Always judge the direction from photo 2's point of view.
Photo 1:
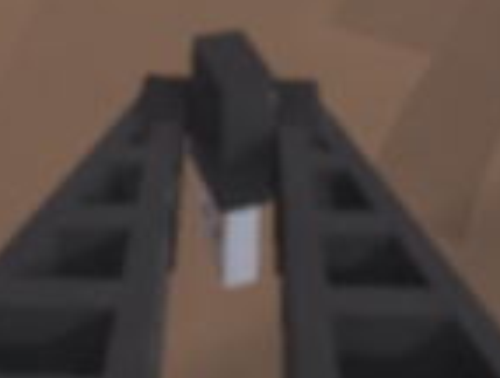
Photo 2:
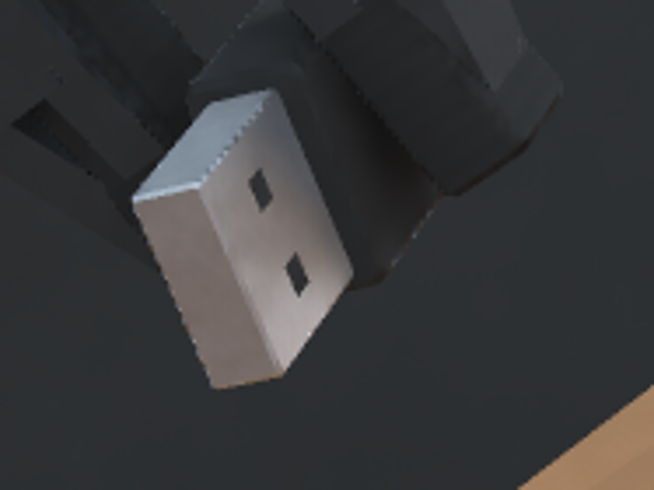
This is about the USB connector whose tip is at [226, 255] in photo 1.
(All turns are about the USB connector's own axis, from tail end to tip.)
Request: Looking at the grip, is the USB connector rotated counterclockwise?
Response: no
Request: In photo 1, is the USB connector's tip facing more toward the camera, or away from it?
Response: away
